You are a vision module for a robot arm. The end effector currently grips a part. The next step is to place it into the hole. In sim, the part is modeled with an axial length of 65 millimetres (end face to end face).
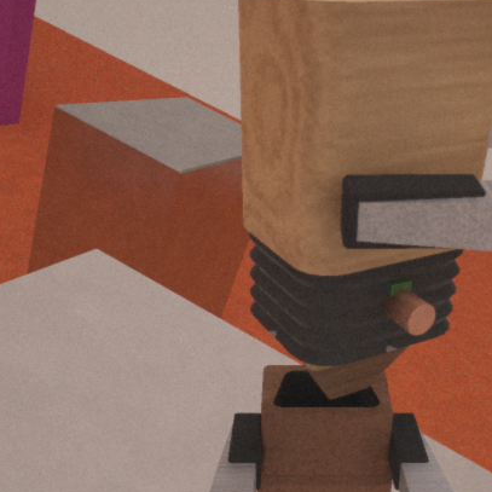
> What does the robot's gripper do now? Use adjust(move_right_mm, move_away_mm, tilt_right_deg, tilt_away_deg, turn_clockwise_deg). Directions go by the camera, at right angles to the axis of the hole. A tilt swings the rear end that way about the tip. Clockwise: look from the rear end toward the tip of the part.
adjust(-3.4, 8.9, -1, -2, 28)
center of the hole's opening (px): (325, 388)
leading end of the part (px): (342, 386)
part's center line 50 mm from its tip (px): (364, 109)
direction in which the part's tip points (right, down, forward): [-0.02, 0.83, 0.55]
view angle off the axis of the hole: 52.3 degrees
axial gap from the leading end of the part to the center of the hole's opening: 7.4 mm
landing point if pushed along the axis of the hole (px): (340, 416)
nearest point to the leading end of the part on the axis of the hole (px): (326, 359)
